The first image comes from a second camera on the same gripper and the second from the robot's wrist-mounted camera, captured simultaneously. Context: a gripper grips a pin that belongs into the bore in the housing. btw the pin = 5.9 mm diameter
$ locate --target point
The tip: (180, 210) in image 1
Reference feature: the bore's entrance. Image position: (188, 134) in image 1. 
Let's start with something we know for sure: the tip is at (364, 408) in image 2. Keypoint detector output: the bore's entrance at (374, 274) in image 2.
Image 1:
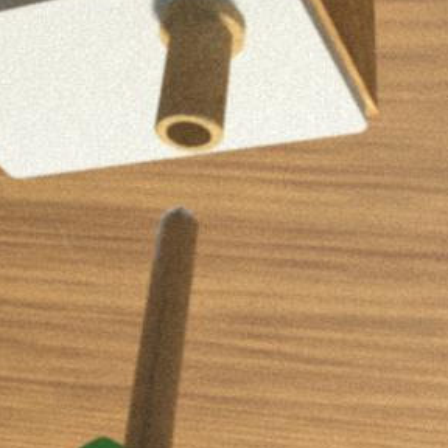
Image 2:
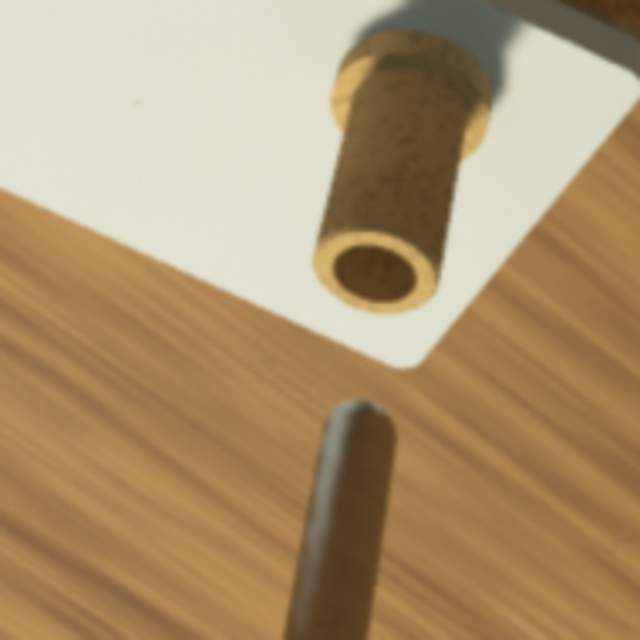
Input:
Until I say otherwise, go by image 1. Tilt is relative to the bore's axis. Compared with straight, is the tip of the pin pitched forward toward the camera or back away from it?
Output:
The tip is pitched back away from the camera.
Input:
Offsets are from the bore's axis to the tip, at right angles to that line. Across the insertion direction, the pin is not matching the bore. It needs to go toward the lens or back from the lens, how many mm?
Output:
Back from the lens, 1.6 mm.
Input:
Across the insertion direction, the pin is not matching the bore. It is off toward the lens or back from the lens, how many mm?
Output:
Toward the lens, 1.6 mm.
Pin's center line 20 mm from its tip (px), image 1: (162, 344)
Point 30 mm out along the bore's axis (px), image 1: (163, 320)
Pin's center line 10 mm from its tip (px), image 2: (346, 517)
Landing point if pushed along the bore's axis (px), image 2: (392, 271)
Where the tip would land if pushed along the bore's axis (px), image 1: (191, 129)
